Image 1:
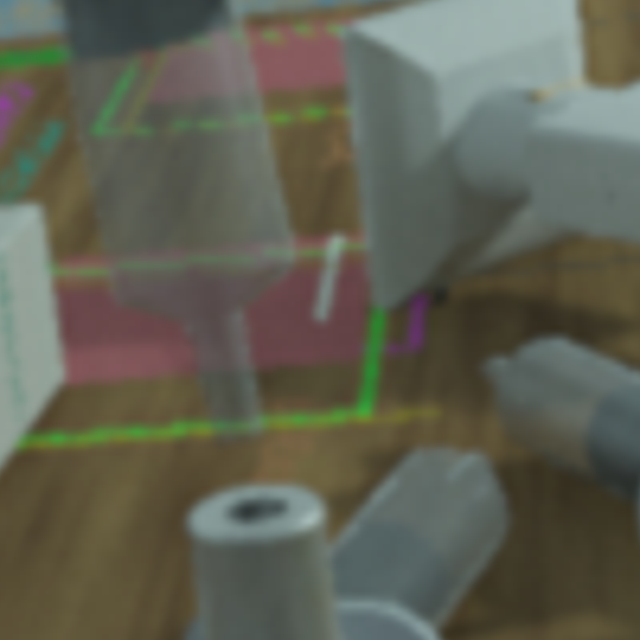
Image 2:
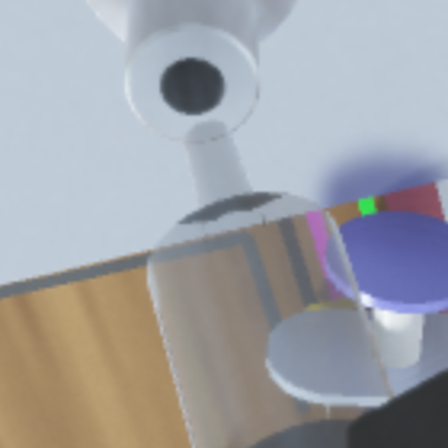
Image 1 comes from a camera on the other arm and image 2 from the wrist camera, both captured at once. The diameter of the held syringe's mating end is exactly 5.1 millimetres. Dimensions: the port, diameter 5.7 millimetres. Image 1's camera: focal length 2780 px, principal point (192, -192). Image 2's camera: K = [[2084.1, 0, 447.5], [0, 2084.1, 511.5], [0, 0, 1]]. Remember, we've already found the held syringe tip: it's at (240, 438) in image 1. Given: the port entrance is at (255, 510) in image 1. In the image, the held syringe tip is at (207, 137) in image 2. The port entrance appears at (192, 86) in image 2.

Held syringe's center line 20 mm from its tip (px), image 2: (262, 319)
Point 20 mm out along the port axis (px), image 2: (194, 218)
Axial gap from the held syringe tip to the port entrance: 5.9 mm
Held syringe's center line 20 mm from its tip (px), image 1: (190, 212)
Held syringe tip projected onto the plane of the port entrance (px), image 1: (248, 503)
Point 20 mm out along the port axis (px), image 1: (227, 287)
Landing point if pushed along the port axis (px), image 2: (206, 100)

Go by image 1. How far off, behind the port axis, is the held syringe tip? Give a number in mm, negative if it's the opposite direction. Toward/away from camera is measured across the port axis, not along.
1.7

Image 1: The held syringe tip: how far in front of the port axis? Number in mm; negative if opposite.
-1.7

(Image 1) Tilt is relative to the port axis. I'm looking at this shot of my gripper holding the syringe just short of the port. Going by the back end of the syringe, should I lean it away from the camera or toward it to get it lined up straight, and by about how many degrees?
Toward the camera, 18°

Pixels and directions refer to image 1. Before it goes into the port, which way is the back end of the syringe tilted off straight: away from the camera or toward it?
The back end is tilted 18° away from the camera.

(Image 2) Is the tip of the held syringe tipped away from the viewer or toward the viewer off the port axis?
Toward
